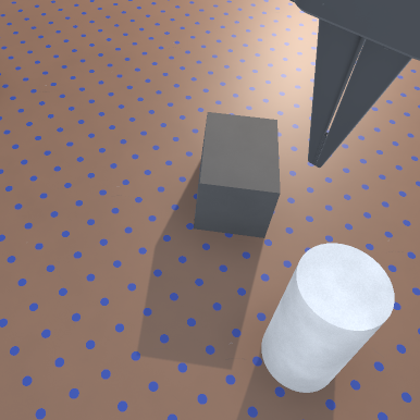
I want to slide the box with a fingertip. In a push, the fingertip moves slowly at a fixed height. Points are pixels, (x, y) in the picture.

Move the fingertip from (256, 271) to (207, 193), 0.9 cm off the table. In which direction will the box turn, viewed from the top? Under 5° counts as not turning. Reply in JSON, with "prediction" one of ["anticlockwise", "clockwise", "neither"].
{"prediction": "clockwise"}
